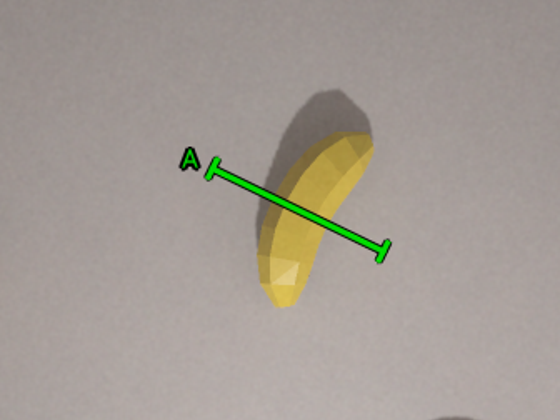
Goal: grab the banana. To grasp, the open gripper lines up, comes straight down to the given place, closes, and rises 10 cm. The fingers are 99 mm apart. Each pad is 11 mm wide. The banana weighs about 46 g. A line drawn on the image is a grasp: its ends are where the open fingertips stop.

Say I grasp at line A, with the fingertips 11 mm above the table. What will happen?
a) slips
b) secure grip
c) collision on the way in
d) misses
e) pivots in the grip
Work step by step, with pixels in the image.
Open fingertips: (212, 168) and (383, 251)
Way in: clear.
The fingers overlap it by 17 mm from their tips.
Width at the pads: 31 mm
Once gripped, the pads press on it head-on.
Weight: about 46 g
Center of mass: (306, 214), 3 mm horizontally from the middle of where it's gripped
The pads can hold that.
Answer: b
